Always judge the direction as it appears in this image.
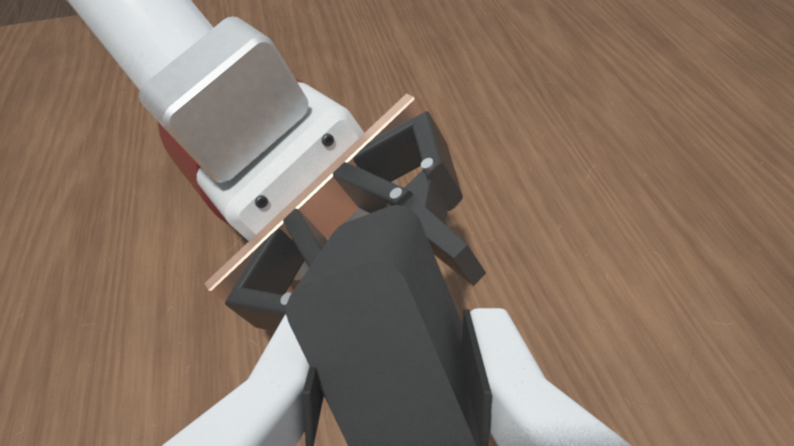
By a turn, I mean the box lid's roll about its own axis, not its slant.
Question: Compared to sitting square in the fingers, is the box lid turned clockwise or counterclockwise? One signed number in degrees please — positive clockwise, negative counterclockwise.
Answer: -22.2
